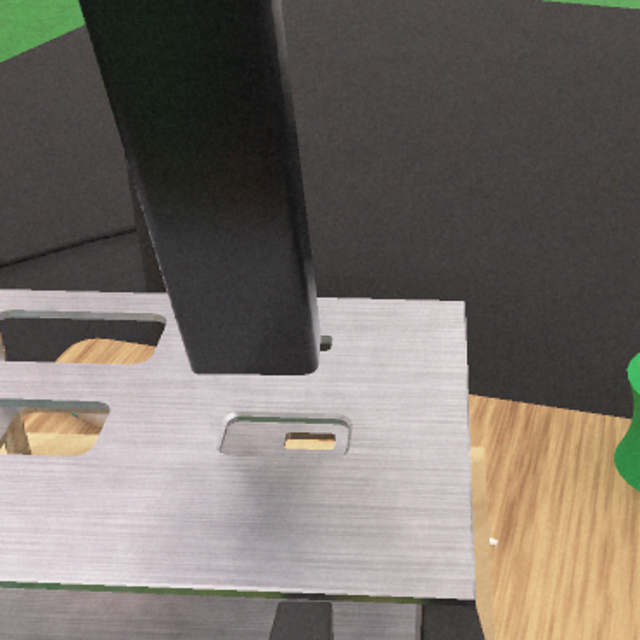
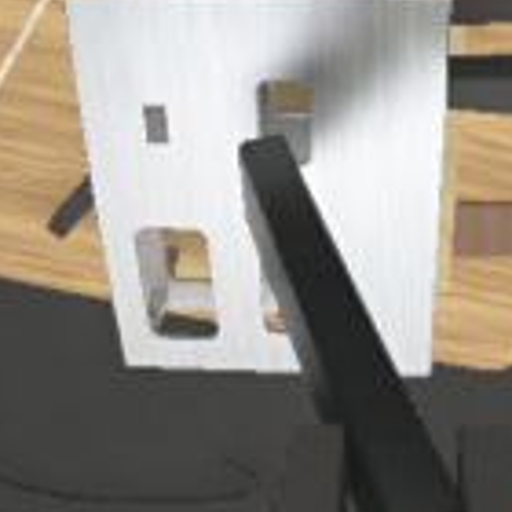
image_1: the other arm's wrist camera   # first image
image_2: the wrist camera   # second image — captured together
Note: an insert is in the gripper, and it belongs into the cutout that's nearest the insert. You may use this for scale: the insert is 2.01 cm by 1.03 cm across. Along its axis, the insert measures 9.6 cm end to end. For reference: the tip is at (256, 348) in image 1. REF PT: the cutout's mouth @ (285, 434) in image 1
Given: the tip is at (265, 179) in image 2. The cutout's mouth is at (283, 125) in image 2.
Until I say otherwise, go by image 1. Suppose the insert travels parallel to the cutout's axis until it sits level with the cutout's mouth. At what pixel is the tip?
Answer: (262, 424)

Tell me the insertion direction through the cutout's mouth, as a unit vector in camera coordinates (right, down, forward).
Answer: [0.00, 0.82, 0.58]

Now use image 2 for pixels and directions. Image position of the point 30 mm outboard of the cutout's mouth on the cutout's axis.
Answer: (267, 204)

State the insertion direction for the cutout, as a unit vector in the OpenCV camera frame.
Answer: [0.00, -0.57, 0.82]

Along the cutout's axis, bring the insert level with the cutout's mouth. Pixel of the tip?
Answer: (273, 142)

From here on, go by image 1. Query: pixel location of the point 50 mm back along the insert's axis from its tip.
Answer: (200, 82)

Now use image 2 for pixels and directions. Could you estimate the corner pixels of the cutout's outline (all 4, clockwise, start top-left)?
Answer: (256, 82), (307, 83), (309, 167), (261, 166)

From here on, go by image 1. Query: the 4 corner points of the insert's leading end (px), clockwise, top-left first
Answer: (197, 323), (321, 323), (318, 374), (188, 374)

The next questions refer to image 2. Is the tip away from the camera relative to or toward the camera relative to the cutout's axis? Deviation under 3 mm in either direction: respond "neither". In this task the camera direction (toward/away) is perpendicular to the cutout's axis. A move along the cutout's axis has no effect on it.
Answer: Away

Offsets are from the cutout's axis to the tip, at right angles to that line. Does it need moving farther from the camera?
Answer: No.

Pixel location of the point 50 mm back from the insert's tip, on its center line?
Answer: (332, 340)

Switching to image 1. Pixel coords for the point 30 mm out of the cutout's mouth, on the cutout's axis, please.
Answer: (273, 271)

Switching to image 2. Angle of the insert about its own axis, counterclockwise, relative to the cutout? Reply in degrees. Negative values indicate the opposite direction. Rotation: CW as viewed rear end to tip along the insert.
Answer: 1
